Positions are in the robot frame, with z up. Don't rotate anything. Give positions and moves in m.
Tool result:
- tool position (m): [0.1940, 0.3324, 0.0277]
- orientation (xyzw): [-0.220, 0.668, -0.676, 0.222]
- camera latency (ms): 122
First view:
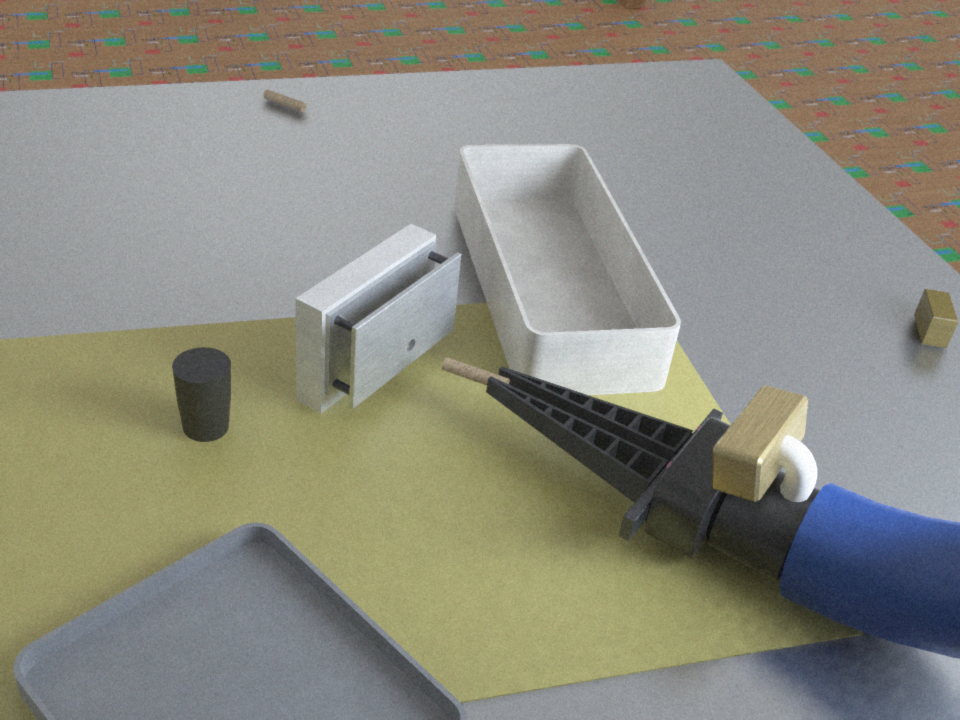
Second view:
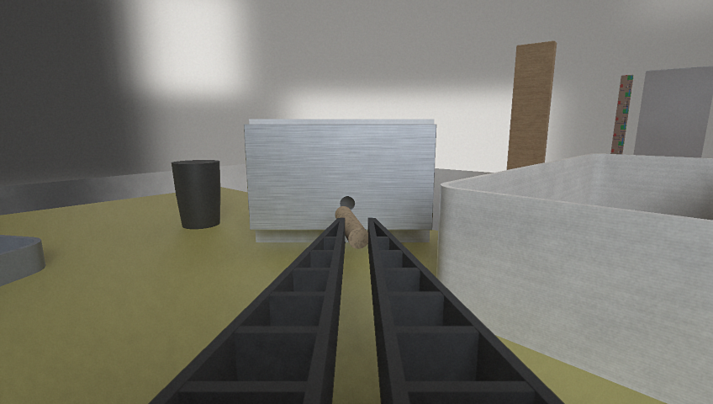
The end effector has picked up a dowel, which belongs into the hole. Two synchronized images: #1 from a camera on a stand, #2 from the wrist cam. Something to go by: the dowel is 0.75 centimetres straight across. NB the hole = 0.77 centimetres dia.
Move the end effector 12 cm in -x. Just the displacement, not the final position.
[-0.1200, 0.0000, 0.0000]
